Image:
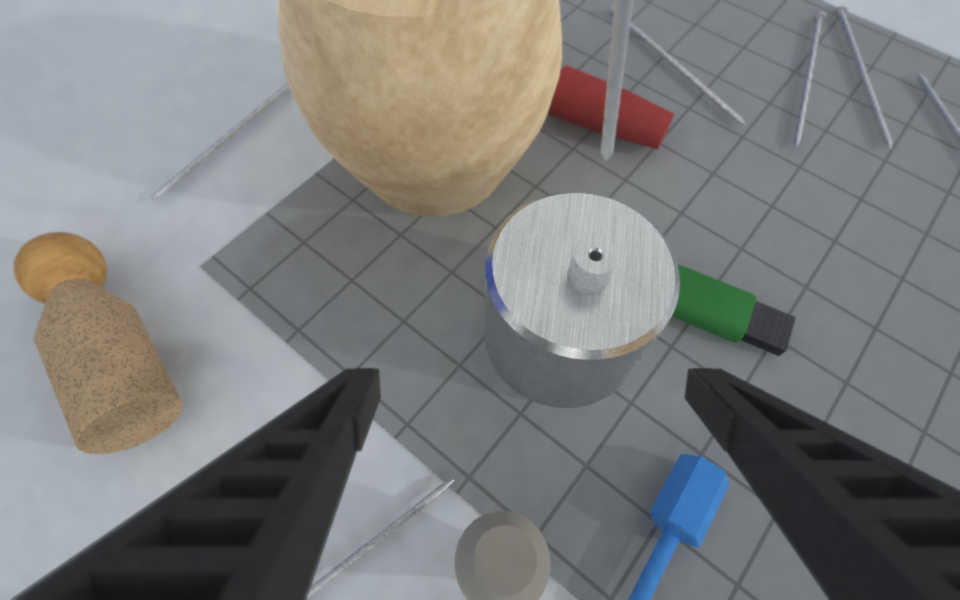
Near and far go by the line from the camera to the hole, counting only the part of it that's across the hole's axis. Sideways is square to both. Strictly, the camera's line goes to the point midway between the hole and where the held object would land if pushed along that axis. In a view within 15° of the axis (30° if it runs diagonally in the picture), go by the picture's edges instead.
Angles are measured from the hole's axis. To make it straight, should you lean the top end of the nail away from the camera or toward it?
away
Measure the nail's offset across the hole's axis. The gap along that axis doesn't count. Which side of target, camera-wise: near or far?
Far.
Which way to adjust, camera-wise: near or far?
Near.
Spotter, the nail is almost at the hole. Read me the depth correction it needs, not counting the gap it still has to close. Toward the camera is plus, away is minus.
+4.3 mm
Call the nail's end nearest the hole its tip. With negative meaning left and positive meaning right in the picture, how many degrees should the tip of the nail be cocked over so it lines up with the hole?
-5°
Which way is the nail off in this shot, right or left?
It's off to the left.
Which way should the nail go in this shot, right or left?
It should go right.
